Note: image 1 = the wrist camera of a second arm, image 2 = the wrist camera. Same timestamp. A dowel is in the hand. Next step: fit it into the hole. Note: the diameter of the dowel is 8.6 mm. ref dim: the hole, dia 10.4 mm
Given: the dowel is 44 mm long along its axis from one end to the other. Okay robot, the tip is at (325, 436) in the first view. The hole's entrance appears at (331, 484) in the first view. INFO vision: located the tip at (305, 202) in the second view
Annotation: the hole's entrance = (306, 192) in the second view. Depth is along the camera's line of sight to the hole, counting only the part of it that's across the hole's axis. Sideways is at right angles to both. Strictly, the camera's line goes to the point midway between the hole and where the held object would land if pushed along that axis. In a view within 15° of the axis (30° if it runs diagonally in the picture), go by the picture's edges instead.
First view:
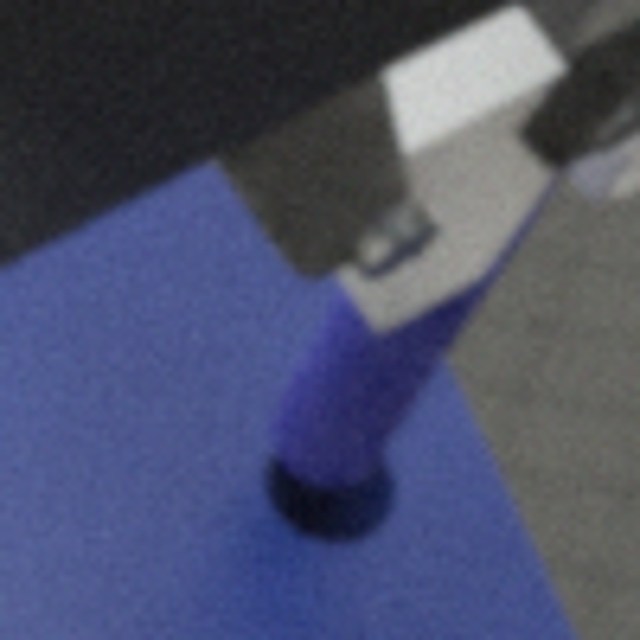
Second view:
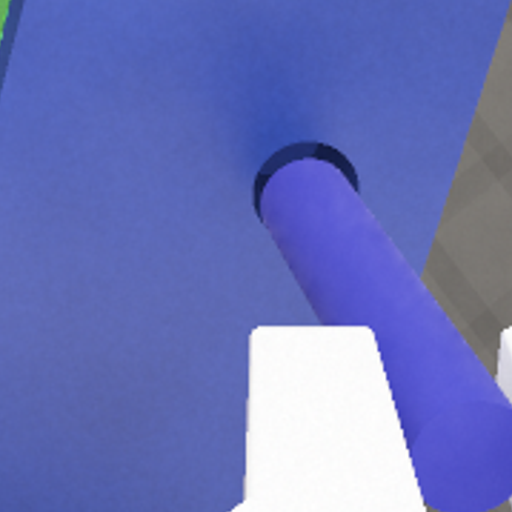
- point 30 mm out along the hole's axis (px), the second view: (373, 325)
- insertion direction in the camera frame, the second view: [-0.04, -0.24, 0.97]

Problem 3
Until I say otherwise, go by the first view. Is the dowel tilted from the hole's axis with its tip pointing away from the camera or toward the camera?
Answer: toward

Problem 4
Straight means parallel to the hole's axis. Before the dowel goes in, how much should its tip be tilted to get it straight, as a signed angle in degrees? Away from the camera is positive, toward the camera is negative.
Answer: +2.6°
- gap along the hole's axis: 7 mm
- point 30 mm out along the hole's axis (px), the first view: (427, 275)
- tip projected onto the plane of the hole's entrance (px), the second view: (293, 178)
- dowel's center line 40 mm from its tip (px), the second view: (451, 426)
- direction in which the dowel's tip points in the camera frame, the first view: [-0.27, 0.47, 0.84]
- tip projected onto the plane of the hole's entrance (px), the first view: (307, 477)

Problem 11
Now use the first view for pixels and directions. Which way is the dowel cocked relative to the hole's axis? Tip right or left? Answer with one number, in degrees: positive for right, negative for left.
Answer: -4.1

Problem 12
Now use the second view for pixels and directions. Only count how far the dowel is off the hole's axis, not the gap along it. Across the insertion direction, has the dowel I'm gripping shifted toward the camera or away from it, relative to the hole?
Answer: It has shifted toward the camera.

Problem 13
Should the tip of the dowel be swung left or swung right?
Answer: It should be swung right.
